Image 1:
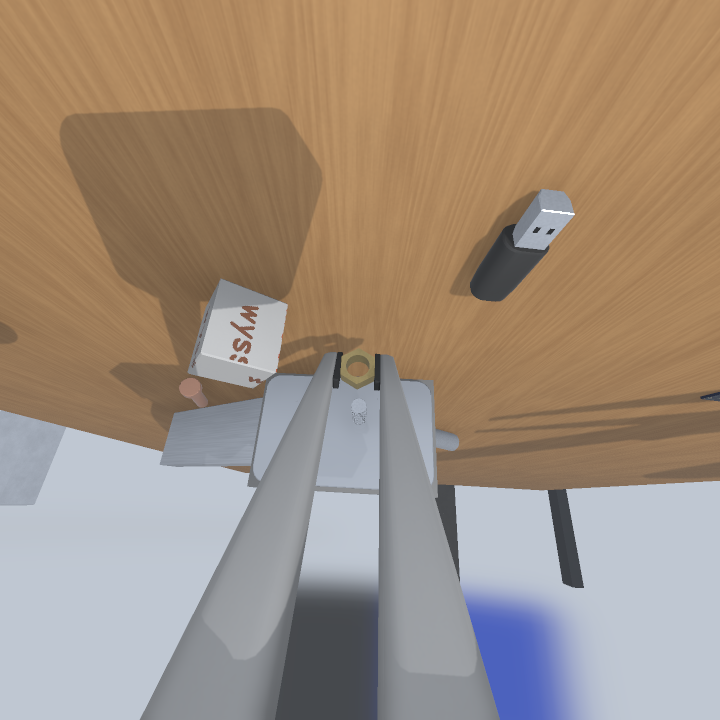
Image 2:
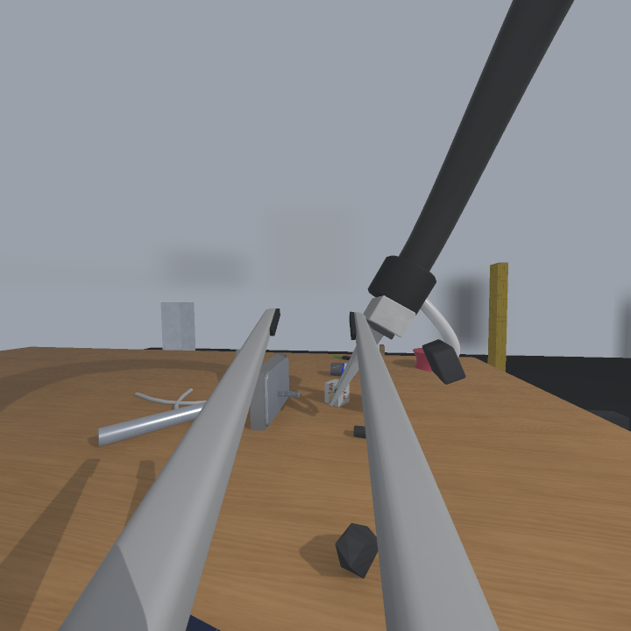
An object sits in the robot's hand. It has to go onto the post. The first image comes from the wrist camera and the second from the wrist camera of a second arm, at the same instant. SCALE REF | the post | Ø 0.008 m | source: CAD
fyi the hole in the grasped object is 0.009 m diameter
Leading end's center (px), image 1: (358, 372)
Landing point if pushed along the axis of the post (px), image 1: (359, 400)
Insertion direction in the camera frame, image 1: [0.01, 0.40, 0.92]
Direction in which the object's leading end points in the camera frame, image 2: [-0.99, 0.00, 0.14]
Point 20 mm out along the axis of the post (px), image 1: (358, 393)

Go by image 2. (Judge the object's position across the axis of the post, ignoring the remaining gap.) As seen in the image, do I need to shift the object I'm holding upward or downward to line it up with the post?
upward
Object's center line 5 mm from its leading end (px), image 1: (357, 367)
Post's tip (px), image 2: (299, 394)
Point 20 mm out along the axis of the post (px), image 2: (314, 395)
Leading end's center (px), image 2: (329, 397)
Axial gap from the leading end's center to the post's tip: 39.5 mm
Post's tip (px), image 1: (358, 405)
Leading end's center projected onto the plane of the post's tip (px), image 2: (299, 396)

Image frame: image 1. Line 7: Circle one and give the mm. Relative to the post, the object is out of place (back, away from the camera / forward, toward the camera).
Back, away from the camera, 2.6 mm

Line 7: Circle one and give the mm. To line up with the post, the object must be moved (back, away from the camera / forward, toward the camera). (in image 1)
Forward, toward the camera, 2.6 mm
